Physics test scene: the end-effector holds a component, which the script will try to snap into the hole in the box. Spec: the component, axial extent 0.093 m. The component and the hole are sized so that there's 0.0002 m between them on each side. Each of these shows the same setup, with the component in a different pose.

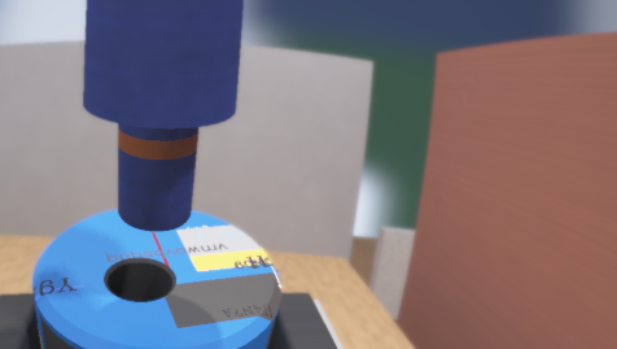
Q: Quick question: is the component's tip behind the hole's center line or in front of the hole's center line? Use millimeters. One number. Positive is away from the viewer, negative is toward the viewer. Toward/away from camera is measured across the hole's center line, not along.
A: -3.9
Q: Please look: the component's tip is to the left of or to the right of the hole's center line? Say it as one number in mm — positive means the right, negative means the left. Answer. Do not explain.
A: 2.3
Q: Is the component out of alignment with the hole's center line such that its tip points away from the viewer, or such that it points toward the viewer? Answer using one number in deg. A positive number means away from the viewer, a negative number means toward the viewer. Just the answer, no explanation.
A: 0
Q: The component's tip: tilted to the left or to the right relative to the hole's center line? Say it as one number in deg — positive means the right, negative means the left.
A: 0
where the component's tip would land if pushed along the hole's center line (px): [151, 290]

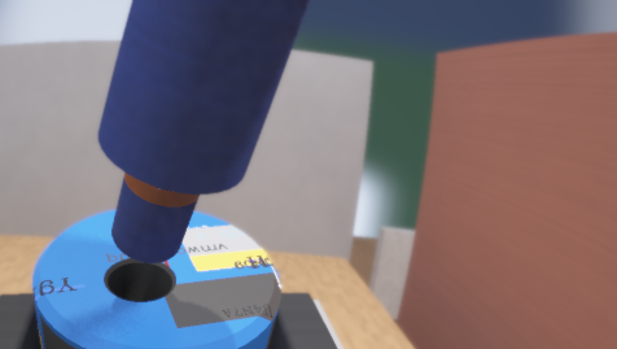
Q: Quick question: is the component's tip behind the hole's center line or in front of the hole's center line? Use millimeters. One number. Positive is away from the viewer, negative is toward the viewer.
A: -4.0
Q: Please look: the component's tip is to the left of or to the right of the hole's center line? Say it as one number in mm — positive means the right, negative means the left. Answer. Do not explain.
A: 0.9
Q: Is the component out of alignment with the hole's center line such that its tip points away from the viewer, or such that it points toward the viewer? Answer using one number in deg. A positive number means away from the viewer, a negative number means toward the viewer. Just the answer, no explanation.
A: 10
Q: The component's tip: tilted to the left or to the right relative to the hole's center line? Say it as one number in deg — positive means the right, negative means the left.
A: -11
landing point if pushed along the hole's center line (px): [144, 290]

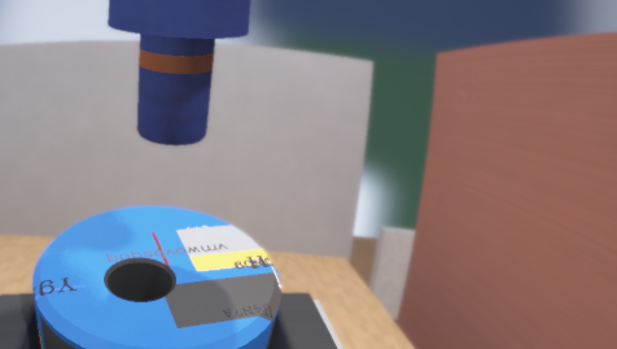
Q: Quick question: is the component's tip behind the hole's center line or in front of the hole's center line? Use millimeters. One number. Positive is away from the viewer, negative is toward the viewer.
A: 8.3
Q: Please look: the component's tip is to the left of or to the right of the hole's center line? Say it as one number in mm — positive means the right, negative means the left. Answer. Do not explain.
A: 5.0
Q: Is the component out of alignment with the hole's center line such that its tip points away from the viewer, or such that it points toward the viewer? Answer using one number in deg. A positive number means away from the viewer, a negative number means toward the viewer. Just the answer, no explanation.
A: 0
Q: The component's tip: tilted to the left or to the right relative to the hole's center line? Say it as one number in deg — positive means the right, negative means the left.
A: 0
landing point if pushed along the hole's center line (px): [164, 256]

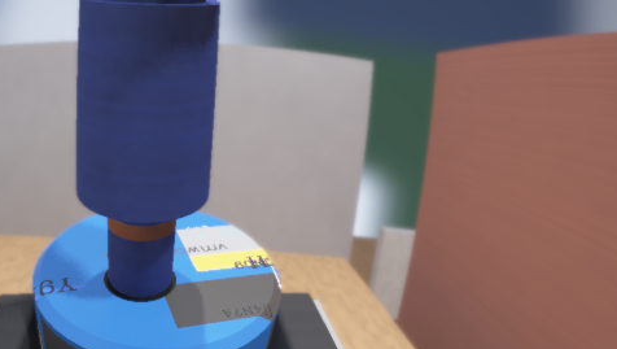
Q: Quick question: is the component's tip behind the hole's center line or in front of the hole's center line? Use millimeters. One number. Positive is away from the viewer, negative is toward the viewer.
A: 0.0
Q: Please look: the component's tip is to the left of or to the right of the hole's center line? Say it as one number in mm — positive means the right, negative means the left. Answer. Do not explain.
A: 0.0
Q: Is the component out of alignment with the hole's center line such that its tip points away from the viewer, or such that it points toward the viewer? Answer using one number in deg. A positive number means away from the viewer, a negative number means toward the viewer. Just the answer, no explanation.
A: 0
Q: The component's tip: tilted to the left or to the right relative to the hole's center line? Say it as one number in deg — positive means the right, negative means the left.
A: 0
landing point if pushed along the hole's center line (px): [140, 278]

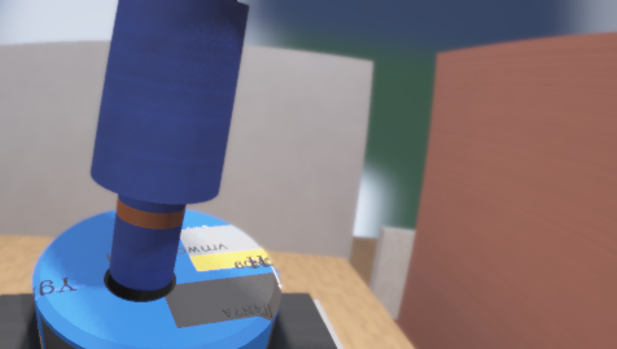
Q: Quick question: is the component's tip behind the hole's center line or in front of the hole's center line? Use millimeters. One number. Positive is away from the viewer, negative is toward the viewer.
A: -0.1
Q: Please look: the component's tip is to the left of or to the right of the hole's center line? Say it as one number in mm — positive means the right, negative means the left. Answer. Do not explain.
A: 0.1
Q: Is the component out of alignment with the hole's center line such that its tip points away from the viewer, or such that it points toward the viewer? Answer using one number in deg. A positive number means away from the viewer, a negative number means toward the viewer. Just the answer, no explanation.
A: -7
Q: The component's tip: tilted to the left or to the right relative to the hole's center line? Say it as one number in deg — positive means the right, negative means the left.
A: -6
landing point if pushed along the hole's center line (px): [140, 278]

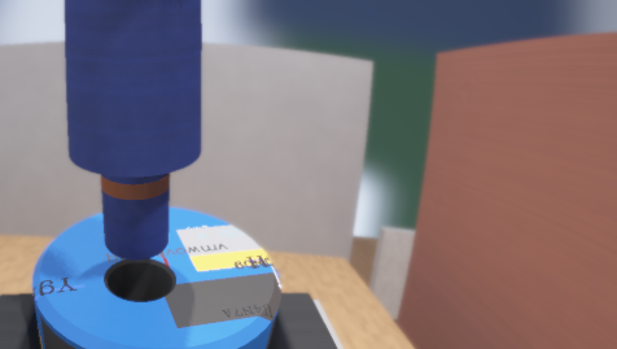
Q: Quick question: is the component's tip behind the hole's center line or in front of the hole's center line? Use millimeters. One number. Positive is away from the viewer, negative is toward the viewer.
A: 4.0
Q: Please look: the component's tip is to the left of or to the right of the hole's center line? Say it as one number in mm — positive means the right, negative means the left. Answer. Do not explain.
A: -0.9
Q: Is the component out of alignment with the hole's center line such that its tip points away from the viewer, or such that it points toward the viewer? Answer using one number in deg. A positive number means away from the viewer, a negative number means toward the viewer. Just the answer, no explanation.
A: 0
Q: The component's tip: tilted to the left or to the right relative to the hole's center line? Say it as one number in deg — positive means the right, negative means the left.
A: 2
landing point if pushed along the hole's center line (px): [136, 267]
